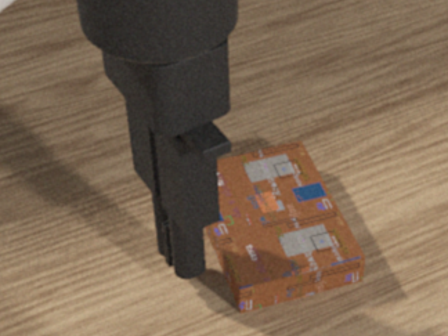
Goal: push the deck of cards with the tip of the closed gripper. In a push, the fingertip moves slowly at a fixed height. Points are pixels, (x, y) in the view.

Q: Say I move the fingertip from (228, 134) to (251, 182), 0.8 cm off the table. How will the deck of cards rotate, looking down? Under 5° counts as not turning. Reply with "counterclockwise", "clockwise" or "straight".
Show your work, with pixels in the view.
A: In the view, it goes mostly down.
The center of mass is at (272, 222).
The push's line passes through the center of mass.
Pushing down, through the center of mass, slides it with almost no turn.
Answer: straight
